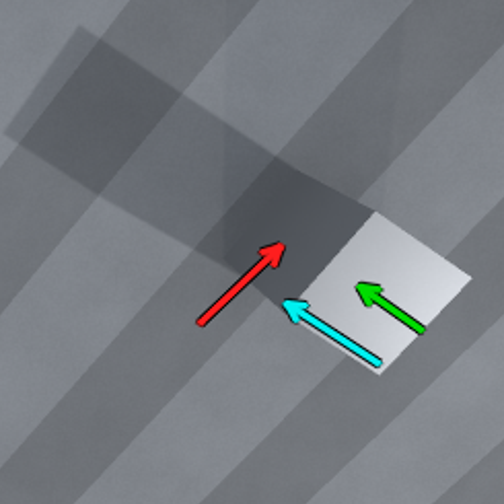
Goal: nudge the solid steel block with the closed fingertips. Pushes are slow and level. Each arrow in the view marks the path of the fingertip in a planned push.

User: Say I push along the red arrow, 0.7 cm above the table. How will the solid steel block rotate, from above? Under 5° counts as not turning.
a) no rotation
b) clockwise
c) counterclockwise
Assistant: b
